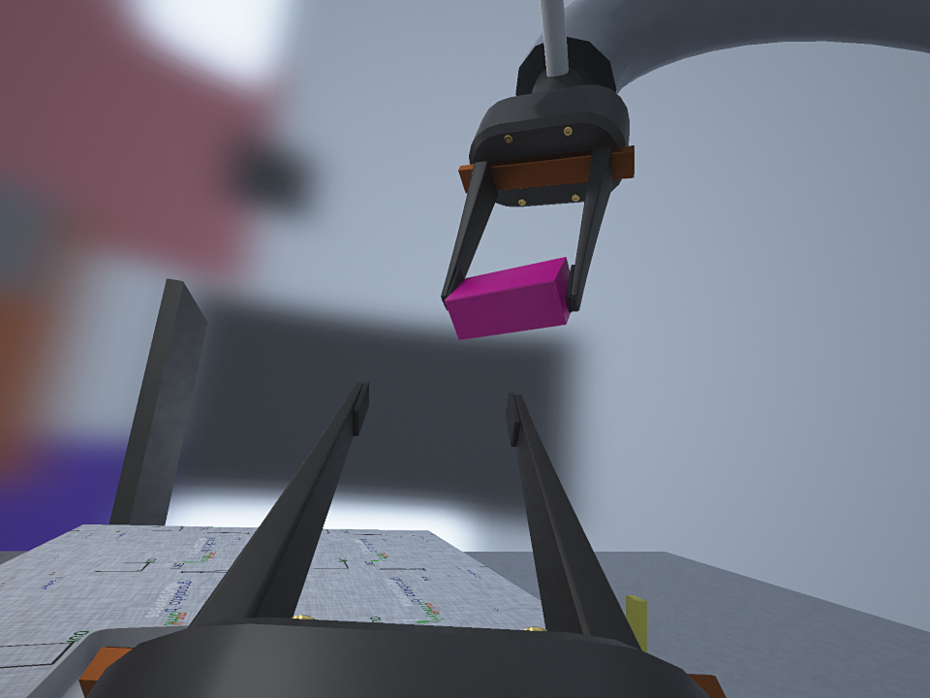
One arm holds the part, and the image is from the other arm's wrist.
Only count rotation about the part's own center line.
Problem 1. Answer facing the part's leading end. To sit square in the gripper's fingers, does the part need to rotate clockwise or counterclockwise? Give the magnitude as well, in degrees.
clockwise, 10°
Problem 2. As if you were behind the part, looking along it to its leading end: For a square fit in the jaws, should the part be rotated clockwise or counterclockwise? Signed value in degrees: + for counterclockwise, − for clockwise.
+10
